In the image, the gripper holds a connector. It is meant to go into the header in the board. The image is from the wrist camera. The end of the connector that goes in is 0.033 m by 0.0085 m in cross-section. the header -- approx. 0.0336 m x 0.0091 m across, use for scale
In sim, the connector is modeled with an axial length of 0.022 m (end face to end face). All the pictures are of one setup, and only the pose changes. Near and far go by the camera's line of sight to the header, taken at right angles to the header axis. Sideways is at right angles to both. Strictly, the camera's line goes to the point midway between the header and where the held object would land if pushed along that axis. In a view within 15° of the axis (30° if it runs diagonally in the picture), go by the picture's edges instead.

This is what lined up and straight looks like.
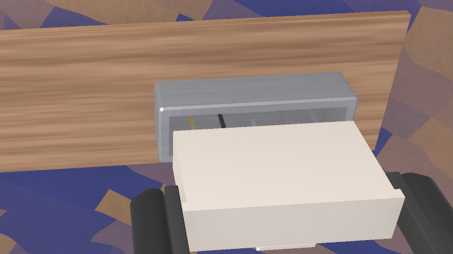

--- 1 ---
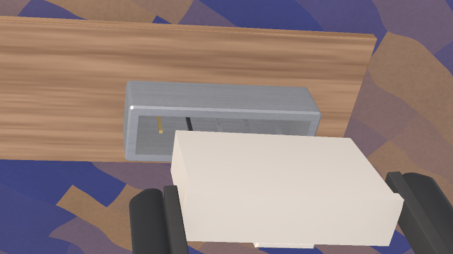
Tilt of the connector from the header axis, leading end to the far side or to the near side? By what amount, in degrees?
Far side, 7°

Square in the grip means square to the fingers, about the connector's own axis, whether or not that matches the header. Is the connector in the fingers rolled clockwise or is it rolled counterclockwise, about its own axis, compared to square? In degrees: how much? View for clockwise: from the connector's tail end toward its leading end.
Clockwise, 7°

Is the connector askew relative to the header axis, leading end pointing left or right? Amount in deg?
Left, 3°
